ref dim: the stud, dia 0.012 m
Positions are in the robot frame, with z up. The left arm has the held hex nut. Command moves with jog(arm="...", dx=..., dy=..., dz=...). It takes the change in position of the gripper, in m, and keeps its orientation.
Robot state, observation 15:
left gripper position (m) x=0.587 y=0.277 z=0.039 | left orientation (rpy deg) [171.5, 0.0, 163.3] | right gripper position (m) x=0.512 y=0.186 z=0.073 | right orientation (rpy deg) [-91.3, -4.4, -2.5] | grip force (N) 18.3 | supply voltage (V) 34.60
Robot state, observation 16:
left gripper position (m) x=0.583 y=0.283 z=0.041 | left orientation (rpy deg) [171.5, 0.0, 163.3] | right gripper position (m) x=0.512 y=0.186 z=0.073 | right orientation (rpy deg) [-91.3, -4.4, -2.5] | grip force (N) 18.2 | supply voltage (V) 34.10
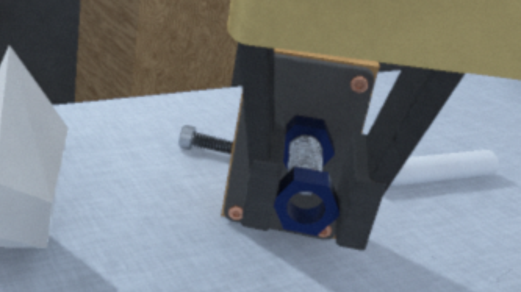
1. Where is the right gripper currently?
x=0.512 y=0.186 z=0.073
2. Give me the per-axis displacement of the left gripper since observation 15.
x=-0.004 y=0.006 z=0.002
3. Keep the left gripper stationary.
jog(arm="left", dx=0.000, dy=0.000, dz=0.000)
